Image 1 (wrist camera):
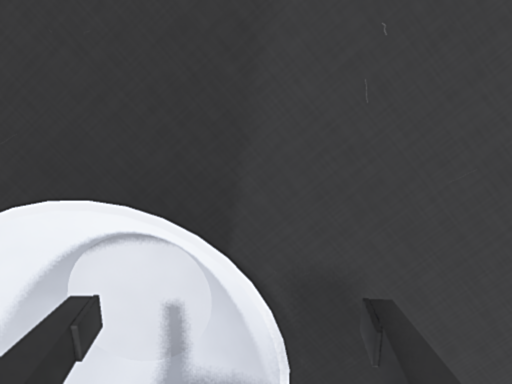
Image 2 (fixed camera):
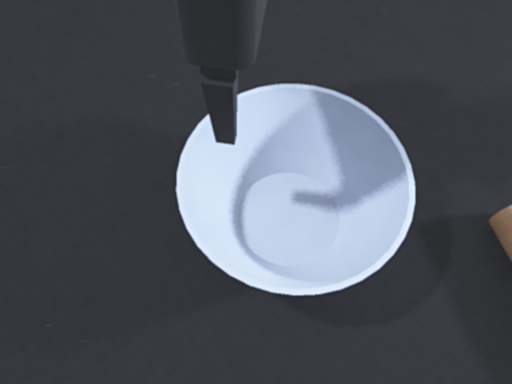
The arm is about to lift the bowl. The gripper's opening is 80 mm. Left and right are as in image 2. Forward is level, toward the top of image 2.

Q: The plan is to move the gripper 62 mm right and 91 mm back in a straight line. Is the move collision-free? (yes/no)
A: yes
